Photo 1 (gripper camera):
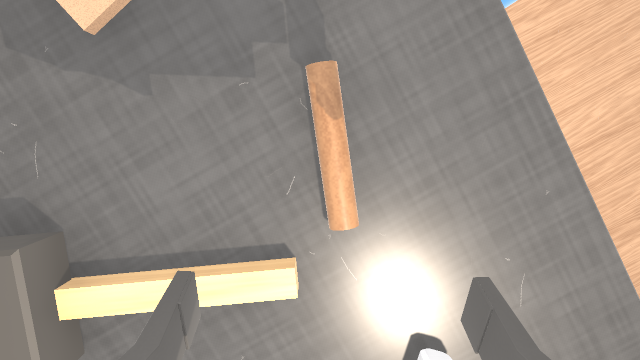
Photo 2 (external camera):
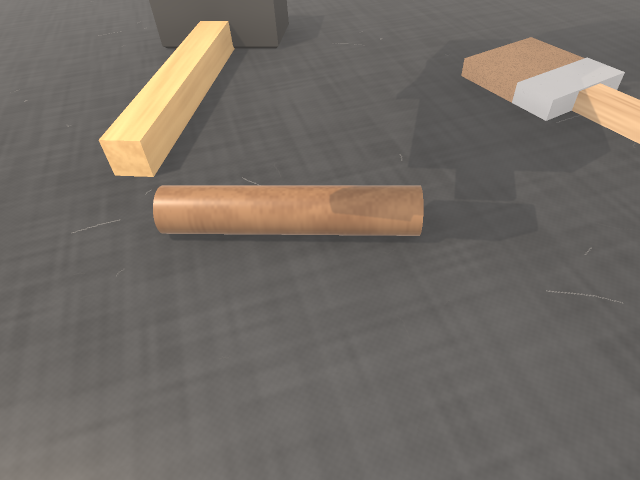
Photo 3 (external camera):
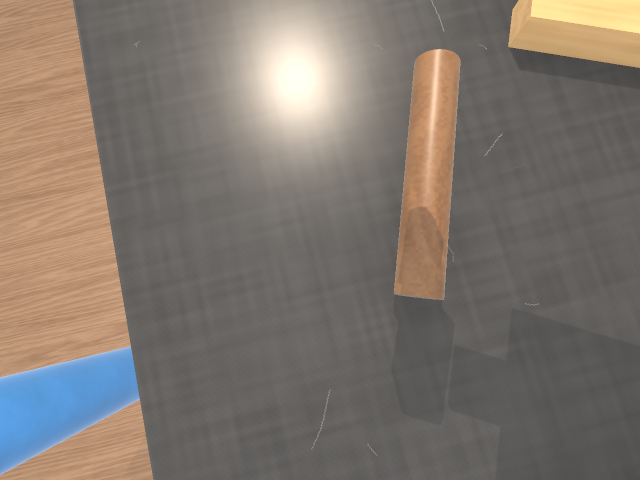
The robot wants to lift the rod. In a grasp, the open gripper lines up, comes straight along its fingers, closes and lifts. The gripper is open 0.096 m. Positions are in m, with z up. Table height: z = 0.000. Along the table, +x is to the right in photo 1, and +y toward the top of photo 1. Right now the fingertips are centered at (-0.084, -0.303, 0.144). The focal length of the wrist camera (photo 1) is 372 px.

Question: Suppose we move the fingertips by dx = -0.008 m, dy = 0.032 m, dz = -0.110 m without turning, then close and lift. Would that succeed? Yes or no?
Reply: No

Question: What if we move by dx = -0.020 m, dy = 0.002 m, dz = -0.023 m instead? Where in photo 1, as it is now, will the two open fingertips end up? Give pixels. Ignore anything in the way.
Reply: (166, 266) and (397, 271)

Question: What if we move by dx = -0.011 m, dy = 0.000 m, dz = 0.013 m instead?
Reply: (152, 311) and (450, 317)

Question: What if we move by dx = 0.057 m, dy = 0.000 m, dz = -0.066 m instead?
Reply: (342, 240) and (519, 244)

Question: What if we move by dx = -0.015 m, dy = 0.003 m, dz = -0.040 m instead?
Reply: (190, 250) and (397, 255)

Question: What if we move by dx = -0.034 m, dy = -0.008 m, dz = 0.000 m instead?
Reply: (103, 316) and (373, 321)

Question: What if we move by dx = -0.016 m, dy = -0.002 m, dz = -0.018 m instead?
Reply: (170, 281) and (408, 285)

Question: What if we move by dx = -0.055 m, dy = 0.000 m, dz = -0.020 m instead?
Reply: (76, 274) and (314, 279)
